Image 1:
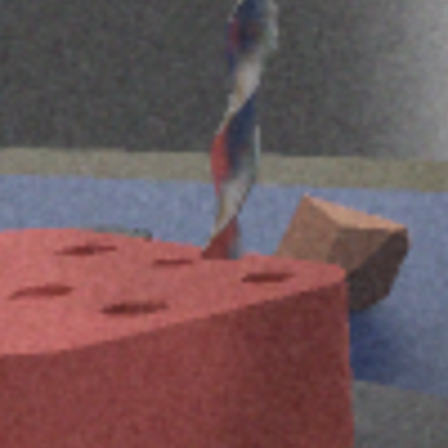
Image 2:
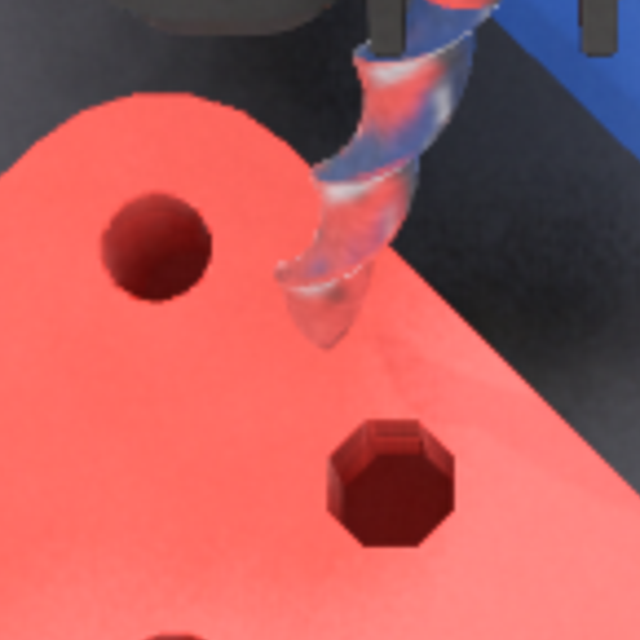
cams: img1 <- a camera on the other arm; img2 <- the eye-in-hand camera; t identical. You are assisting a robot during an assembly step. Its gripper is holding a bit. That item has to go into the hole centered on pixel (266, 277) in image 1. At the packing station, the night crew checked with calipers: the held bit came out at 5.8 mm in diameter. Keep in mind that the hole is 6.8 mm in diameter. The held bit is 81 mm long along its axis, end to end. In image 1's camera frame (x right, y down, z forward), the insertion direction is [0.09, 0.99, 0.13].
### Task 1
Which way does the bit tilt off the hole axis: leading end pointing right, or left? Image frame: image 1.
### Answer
left
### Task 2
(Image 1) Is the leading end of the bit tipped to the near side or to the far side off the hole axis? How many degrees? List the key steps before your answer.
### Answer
If it were straight, the bit would be seen about 80° from end-on
It's seen about 67° from end-on
Its back end leans 80 - 67 = 13° to the near side, so its leading end points to the far side
=> far side, 13°
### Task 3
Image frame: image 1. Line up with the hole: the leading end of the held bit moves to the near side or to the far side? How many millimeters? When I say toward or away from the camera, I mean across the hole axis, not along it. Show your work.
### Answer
Image 1: leading end at [221, 256], hole at [266, 277]
Image 2: leading end at [309, 308], hole at [157, 247]
Let g be the gap along the axis, d the offset away from image 1's camera, and s the offset to the right in image 1
s ≈ -5.2 mm
In image 1 it looks 2.8 mm out along the axis: 0.98 g + 0.19 d = 2.8
In image 2 it looks 5.5 mm across the axis (right is positive): -0.86 d + 0.5 s = 5.5
Solving: g = 4.7 mm, d = -9.4 mm
=> far side, 9.4 mm
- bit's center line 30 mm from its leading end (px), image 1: [254, 10]
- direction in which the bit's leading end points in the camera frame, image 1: [-0.08, 0.93, 0.37]
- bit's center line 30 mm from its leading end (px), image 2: [399, 94]
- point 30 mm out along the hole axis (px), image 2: [85, 140]
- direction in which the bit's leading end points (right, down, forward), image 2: [-0.21, 0.36, 0.91]
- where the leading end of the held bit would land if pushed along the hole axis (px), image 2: [314, 320]
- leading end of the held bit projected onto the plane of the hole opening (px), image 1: [224, 295]
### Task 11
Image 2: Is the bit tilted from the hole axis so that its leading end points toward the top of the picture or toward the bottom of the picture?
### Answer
down
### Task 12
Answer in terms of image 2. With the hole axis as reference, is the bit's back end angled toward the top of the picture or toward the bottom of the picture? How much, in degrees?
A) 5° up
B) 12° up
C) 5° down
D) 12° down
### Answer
B
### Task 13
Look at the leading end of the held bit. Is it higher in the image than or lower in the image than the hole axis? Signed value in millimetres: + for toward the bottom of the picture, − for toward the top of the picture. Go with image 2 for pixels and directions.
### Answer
4.6
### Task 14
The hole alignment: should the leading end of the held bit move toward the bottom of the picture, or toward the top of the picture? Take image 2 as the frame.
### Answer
up
